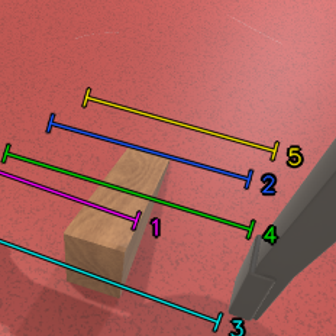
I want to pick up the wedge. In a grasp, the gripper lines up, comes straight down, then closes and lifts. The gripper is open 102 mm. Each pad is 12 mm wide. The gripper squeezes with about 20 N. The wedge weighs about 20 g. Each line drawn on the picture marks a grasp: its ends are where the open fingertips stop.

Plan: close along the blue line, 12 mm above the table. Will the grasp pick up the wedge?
No
